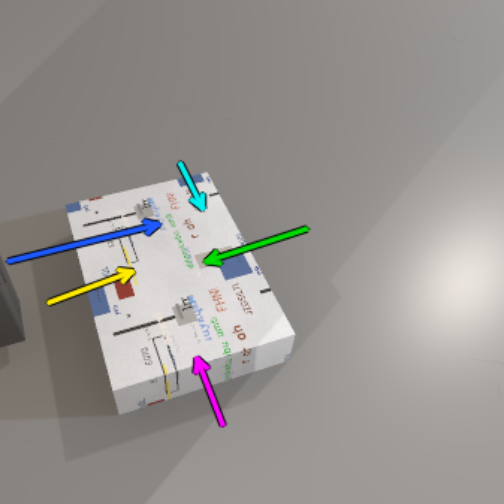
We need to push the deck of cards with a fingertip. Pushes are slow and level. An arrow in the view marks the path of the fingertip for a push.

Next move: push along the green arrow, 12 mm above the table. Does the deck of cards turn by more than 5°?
No
